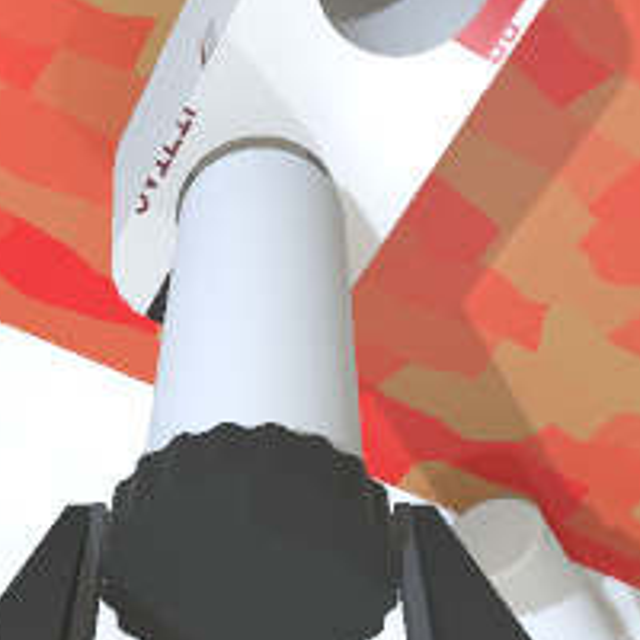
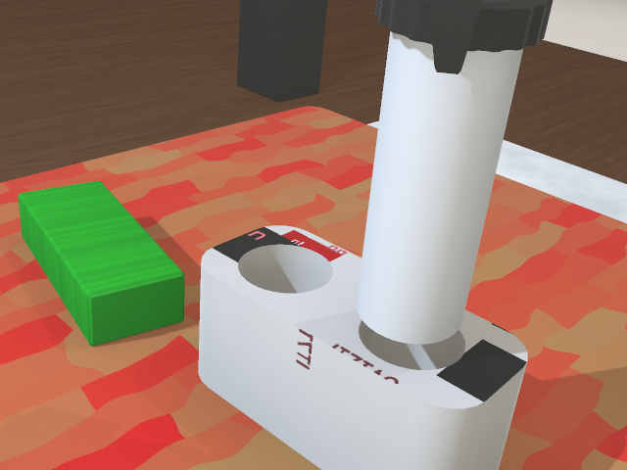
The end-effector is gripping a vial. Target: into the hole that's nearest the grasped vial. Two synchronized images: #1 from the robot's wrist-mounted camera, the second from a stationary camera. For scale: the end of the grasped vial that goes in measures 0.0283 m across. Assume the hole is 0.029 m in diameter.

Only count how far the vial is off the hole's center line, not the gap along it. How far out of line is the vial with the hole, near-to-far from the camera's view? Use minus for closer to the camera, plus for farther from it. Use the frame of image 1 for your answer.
-1.9 mm
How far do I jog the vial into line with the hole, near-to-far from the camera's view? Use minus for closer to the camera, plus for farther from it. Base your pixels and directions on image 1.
+1.9 mm
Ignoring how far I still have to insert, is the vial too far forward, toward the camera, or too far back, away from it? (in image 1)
It's too far forward.
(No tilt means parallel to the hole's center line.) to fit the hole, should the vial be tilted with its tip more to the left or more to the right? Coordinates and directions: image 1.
left
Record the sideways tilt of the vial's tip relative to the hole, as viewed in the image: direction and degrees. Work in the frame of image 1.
Right, 5.4°
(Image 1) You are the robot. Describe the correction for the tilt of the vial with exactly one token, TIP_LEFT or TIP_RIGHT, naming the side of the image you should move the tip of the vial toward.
TIP_LEFT
